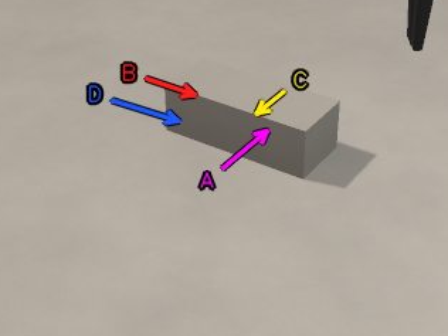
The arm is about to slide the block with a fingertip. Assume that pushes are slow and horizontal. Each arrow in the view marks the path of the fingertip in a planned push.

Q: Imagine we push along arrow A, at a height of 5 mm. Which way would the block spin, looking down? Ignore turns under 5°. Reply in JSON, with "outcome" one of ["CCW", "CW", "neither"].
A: {"outcome": "CCW"}
